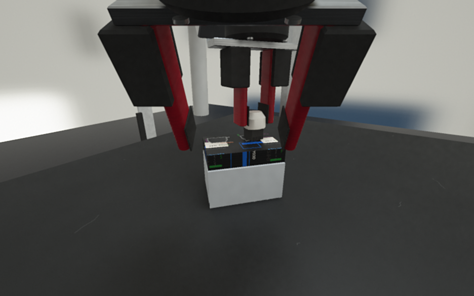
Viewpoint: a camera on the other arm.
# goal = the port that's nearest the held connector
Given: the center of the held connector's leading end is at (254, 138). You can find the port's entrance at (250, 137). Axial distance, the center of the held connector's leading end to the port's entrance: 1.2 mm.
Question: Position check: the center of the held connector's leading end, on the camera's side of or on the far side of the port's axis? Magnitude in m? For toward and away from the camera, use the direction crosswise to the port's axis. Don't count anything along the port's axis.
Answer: Unclear from this view: probably between 0.0140 m to the camera's side and 0.0010 m to the far side. A closer look or another angle would help.

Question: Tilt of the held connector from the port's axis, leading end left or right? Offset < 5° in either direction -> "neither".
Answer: neither

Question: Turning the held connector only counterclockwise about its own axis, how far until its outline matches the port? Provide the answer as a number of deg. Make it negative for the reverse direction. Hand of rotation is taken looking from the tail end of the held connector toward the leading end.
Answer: -10

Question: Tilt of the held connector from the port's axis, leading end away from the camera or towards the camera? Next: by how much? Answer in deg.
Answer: Towards, 1°

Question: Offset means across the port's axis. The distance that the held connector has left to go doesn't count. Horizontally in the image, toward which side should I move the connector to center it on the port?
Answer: The left.

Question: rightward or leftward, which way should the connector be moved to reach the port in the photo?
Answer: leftward
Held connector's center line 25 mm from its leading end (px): (254, 115)
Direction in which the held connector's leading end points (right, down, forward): [0.03, 0.93, 0.36]
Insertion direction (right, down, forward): [0.00, 0.93, 0.37]
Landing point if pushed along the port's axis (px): (254, 139)
